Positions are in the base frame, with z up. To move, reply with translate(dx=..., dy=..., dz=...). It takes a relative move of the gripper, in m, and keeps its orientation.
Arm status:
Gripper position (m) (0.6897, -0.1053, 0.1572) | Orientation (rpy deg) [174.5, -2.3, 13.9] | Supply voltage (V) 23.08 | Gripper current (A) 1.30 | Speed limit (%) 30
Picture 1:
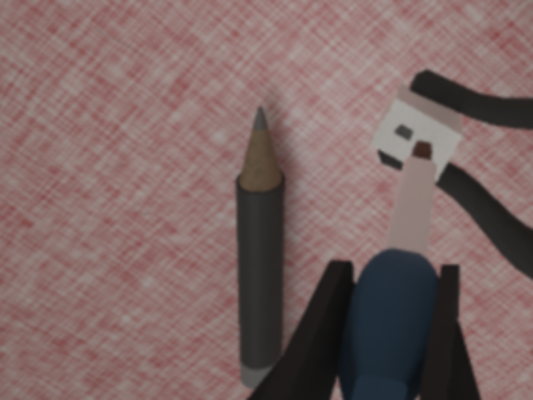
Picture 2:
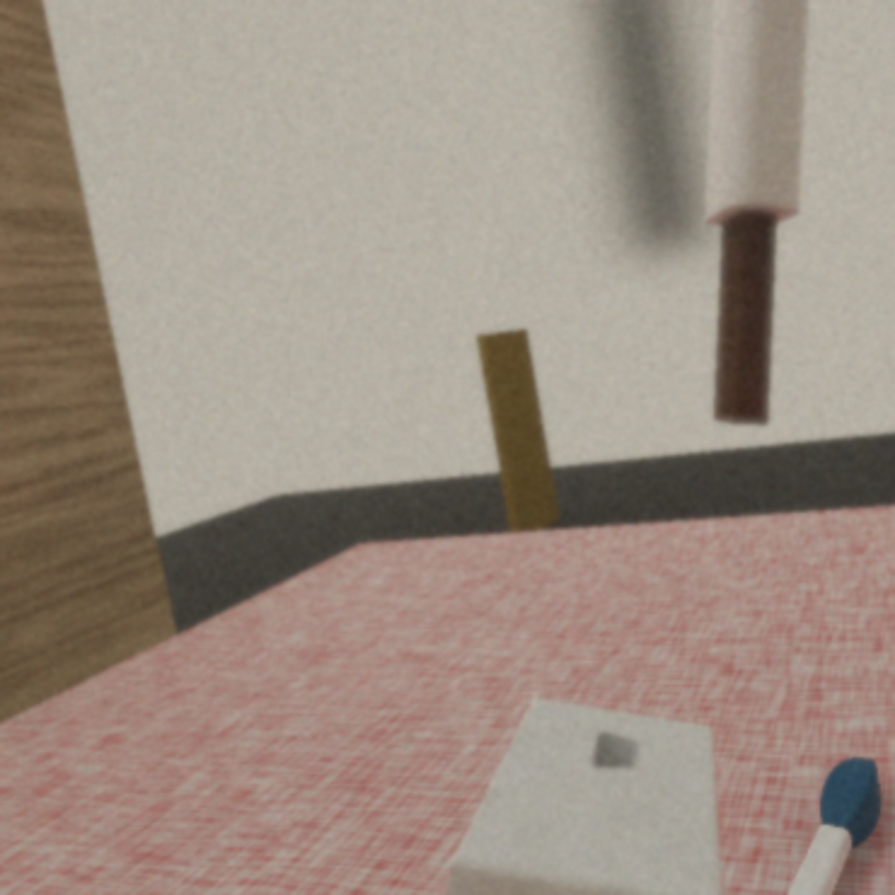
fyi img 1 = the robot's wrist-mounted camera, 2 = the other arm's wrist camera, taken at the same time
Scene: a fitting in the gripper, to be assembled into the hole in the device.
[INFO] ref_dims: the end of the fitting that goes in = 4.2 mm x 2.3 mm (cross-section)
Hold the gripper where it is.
translate(dx=0.0000, dy=0.0000, dz=0.0000)
